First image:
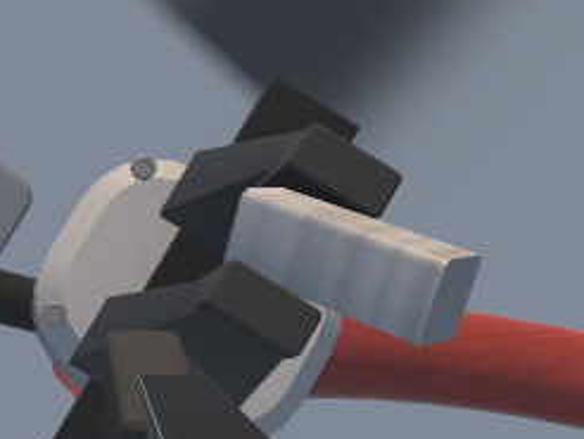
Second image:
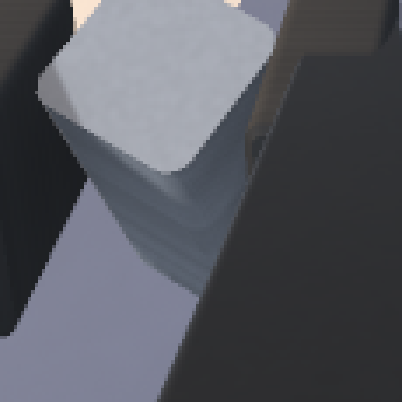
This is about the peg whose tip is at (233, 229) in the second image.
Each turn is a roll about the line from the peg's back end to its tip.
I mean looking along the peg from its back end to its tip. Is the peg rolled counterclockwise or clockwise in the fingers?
Clockwise
